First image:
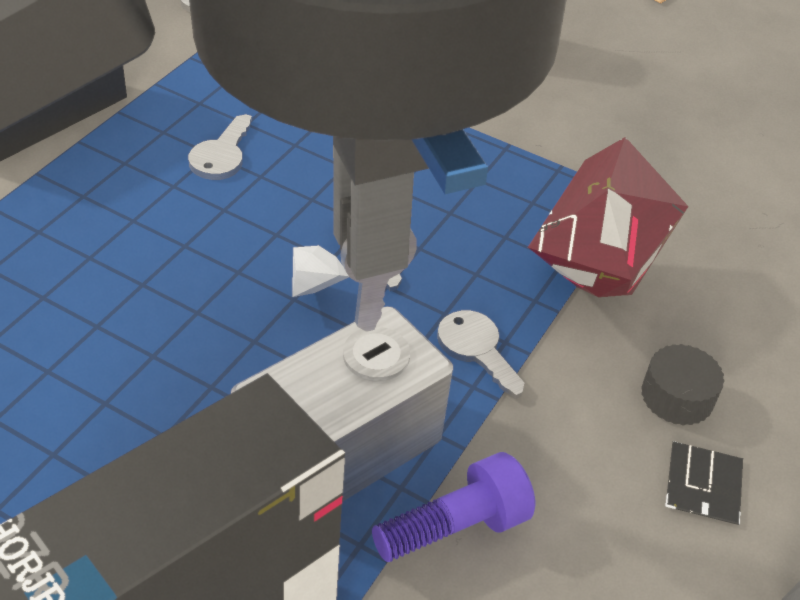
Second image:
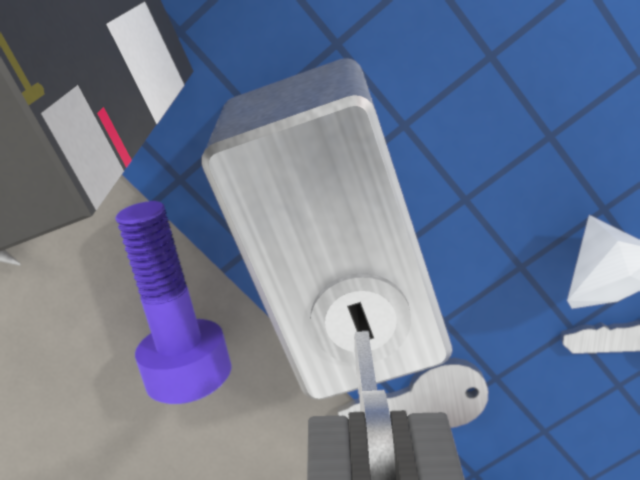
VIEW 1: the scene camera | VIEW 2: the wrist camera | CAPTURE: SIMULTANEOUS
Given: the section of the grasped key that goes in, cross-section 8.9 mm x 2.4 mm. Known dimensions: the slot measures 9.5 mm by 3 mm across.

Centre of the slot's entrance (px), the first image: (376, 351)
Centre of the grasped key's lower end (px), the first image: (369, 327)
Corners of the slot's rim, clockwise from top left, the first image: (361, 354), (385, 341), (391, 347), (367, 361)
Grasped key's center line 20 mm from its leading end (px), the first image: (375, 280)
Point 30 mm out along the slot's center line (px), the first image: (382, 284)
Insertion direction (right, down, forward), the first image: [-0.07, 0.69, 0.72]
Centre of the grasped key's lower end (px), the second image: (360, 342)
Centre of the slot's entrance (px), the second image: (360, 322)
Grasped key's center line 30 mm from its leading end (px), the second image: (375, 457)
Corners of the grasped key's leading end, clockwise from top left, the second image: (354, 336), (367, 335), (367, 347), (354, 348)
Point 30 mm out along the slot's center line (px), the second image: (372, 415)
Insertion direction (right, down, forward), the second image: [-0.01, -0.42, 0.91]
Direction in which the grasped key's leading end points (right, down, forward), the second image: [-0.03, -0.46, 0.89]
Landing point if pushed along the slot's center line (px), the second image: (356, 307)
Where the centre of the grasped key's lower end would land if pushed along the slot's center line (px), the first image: (366, 355)
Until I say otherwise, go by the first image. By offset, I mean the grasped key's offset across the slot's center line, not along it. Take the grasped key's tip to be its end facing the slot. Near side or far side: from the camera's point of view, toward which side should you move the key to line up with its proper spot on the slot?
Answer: Far side
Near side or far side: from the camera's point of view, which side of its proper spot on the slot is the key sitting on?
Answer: Near side
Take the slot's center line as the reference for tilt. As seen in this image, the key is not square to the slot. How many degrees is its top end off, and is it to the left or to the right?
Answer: 2.0 degrees, to the right
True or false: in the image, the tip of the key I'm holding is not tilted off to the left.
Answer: False
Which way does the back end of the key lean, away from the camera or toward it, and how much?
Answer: Away from the camera, 1.6 degrees.
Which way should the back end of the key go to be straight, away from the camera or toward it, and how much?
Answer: Toward the camera, 1.6 degrees.
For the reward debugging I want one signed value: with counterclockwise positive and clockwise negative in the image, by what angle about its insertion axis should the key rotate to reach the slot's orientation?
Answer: 17.3°
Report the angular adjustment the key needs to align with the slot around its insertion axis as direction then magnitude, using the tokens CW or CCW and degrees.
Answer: CCW 17.3
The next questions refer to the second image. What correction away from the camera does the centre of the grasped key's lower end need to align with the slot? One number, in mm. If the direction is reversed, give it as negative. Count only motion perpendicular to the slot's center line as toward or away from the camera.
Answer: 4
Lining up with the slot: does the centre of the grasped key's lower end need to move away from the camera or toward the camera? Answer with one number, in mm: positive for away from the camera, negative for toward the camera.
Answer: 4
